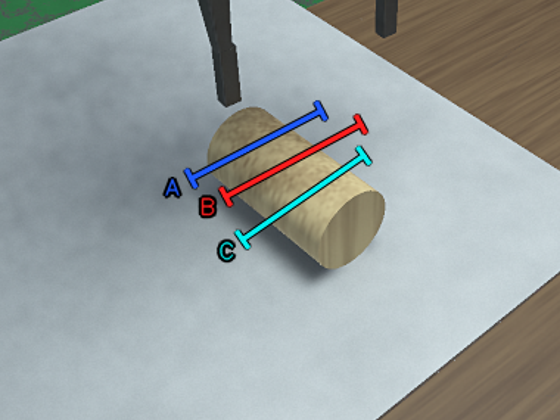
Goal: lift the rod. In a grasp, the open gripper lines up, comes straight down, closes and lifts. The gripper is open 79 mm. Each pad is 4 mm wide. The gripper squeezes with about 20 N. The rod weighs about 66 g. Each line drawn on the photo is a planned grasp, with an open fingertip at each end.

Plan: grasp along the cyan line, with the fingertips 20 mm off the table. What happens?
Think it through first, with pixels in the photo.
Open fingertips: (242, 239) and (363, 155)
Way in: clear.
The fingers overlap it by 22 mm from their tips.
Width at the pads: 41 mm
Once gripped, the pads press on it head-on.
Weight: about 66 g
Center of mass: (293, 184), 9 mm horizontally from the middle of where it's gripped
The pads can hold that.
Answer: It's held firmly, and lifts cleanly.
